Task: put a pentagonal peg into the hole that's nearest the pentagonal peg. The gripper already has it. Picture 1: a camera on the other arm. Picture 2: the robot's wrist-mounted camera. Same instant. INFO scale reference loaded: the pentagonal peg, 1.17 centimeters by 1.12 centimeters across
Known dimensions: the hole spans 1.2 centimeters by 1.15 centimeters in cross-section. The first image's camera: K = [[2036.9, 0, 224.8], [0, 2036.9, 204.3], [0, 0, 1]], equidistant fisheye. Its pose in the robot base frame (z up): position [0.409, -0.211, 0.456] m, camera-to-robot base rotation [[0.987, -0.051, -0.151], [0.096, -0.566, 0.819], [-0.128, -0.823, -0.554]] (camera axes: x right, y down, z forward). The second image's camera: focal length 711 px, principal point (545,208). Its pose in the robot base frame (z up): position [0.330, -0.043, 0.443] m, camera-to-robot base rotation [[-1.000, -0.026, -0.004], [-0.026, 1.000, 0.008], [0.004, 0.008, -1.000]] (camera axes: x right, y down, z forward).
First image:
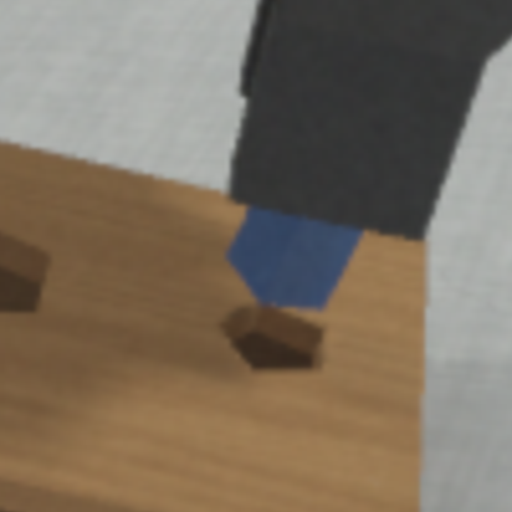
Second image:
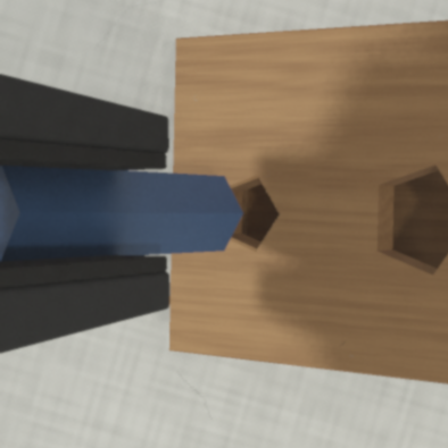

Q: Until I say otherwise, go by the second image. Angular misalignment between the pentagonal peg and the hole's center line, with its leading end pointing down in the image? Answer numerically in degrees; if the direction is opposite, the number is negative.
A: 1
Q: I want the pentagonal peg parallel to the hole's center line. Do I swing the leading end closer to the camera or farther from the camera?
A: Farther
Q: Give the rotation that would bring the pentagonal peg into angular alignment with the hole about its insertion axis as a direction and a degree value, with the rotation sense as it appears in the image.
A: clockwise 2 deg
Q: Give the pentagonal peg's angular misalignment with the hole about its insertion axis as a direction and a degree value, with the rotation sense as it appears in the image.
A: anticlockwise 2 deg
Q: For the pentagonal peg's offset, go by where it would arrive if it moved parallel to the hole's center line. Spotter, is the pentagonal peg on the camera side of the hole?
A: Yes
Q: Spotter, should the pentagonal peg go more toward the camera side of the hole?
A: No
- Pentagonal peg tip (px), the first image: (280,275)
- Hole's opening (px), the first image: (275,336)
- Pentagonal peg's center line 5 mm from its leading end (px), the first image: (297,240)
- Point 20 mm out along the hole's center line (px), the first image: (318,187)
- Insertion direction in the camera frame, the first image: [-0.21, 0.79, 0.57]
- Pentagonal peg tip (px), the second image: (216,213)
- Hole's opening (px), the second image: (246,213)
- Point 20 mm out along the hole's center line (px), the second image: (144,213)
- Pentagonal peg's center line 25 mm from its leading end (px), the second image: (42,212)
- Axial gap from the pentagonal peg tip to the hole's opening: 8 mm
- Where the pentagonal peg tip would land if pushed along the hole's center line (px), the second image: (253,213)
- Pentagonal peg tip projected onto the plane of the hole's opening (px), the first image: (263,333)
